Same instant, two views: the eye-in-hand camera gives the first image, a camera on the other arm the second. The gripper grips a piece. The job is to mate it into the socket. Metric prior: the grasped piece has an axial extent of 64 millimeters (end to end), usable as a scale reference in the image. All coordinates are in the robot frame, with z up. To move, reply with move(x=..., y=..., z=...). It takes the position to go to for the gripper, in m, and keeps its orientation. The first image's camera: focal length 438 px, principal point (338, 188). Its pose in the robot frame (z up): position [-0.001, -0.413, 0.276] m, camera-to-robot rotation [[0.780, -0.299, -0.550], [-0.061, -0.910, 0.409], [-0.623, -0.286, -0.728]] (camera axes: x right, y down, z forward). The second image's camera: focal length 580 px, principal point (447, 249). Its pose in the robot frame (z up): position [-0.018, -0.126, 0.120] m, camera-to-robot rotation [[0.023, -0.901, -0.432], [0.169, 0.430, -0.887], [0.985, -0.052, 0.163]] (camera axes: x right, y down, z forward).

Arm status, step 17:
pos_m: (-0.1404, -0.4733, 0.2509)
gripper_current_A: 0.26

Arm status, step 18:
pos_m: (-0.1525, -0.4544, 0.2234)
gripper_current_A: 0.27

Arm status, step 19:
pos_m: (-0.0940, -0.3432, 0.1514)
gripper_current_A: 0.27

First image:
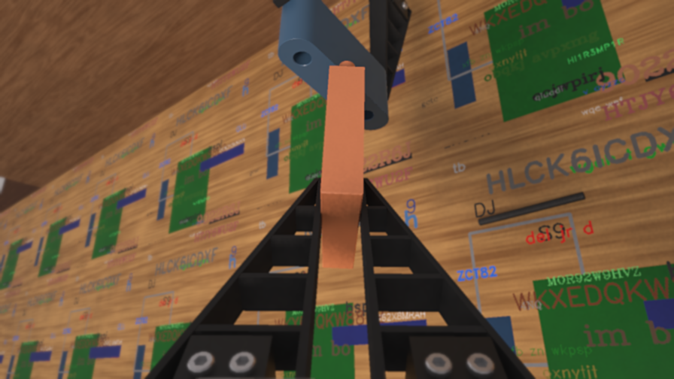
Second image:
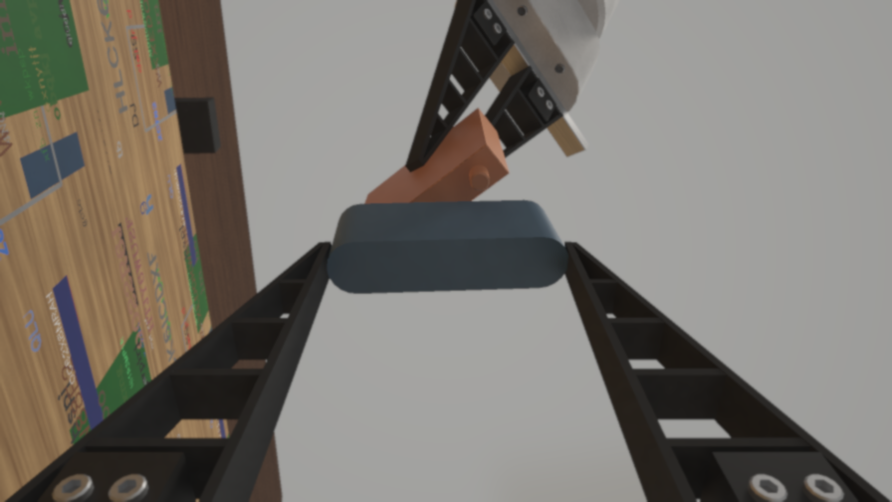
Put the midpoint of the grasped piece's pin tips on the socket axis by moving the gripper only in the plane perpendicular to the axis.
move(x=-0.0935, y=-0.3425, z=0.1578)
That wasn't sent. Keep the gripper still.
move(x=-0.0940, y=-0.3432, z=0.1514)
